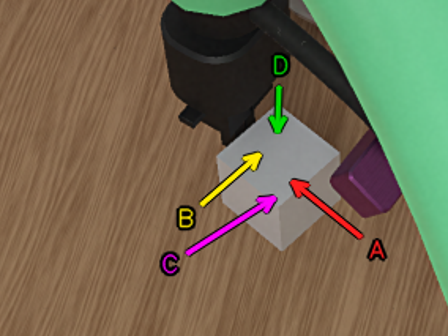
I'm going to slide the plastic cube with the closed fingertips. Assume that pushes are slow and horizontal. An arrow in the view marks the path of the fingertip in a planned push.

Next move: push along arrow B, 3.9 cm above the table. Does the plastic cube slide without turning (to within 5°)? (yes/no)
no
